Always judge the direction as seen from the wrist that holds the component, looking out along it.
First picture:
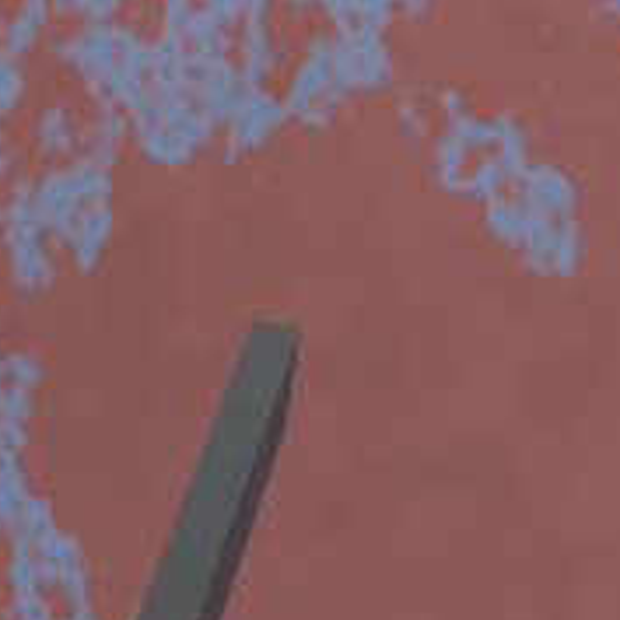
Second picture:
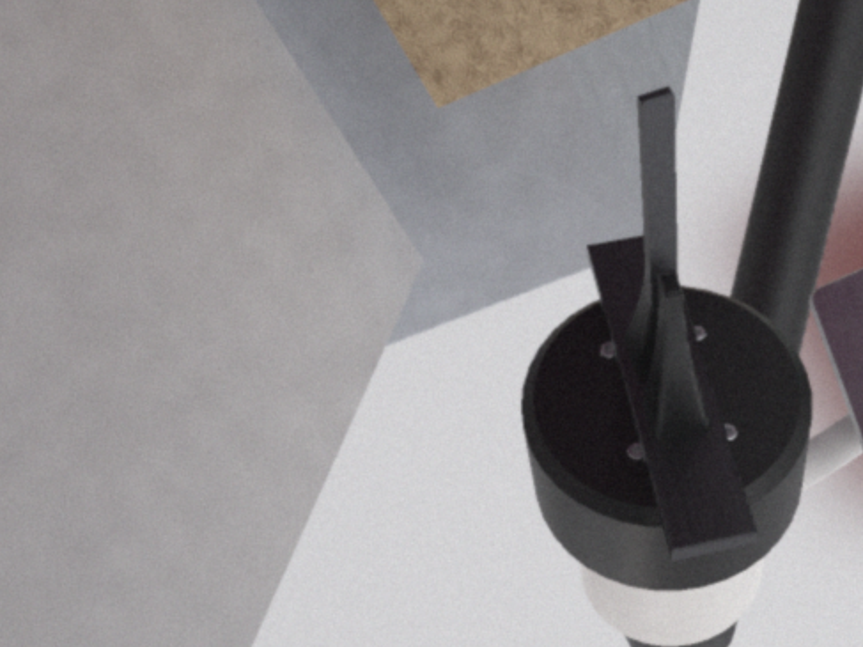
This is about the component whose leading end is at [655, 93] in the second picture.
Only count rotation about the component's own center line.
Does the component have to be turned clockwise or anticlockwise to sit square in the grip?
Anticlockwise
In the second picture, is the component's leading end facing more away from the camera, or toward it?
Toward
